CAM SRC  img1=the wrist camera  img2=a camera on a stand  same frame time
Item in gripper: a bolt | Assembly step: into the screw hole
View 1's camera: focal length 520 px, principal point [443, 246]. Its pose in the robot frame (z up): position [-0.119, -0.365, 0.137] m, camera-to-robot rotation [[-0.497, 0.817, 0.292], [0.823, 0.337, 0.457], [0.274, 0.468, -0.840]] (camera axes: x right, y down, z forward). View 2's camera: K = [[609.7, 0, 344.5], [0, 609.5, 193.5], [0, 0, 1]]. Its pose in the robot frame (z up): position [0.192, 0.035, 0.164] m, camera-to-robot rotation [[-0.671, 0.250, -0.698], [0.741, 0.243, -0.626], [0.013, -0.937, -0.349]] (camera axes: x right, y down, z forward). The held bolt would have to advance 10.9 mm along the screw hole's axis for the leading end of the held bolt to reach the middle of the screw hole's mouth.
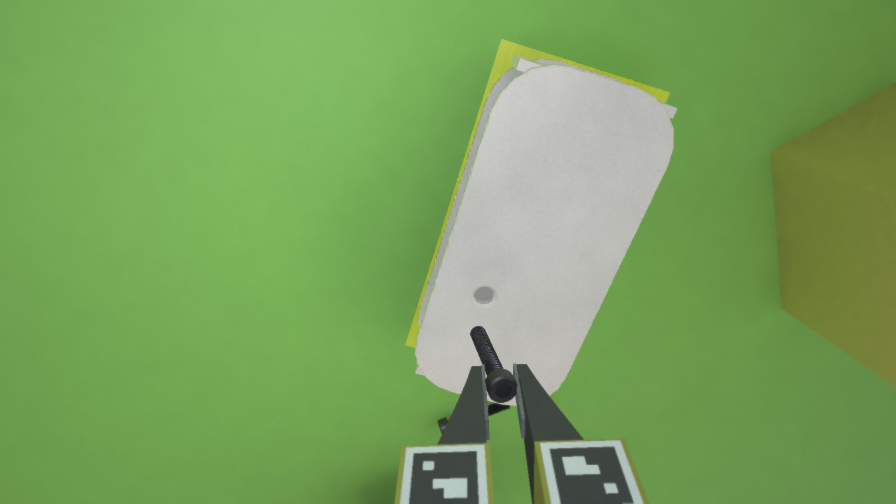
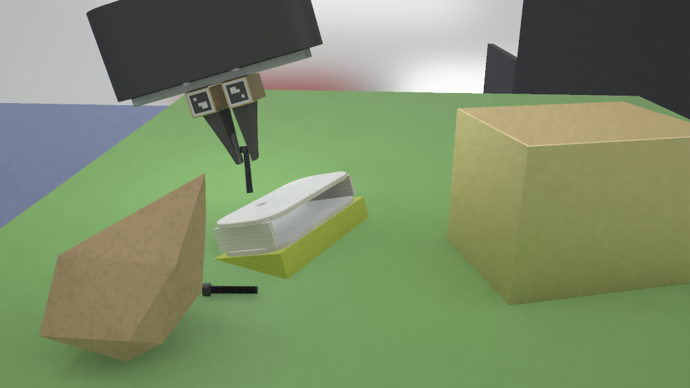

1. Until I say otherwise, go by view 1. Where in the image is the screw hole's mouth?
[484, 297]
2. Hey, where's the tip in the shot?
[477, 332]
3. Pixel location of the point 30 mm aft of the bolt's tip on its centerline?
[501, 386]
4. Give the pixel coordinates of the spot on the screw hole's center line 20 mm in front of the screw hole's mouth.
[488, 331]
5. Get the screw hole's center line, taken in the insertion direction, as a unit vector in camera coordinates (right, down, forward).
[0.01, -0.41, 0.91]
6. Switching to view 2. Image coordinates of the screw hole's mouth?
[260, 204]
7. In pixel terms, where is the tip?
[249, 192]
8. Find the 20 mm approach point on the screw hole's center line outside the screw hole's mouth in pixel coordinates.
[252, 177]
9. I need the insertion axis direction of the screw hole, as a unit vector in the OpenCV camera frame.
[0.25, 0.95, 0.20]
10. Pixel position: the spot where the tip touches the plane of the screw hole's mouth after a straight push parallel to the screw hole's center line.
[254, 207]
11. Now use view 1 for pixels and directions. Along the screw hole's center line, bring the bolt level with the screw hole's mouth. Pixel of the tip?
[476, 314]
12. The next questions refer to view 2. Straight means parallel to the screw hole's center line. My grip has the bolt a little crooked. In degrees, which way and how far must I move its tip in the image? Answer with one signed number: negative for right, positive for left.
-10.6°
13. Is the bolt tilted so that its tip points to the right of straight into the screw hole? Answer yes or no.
no
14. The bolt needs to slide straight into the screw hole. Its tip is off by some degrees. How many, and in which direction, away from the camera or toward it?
2.3 degrees, toward the camera.
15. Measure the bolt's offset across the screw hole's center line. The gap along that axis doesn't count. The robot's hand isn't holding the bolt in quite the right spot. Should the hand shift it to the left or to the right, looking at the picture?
It should shift it to the right.
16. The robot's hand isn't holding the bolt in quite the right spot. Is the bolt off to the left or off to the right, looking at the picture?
It's off to the left.
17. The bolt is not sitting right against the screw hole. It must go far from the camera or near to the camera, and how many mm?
Far from the camera, by 4.8 mm.
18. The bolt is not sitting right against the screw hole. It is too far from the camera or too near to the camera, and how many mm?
Too near to the camera, by 4.8 mm.
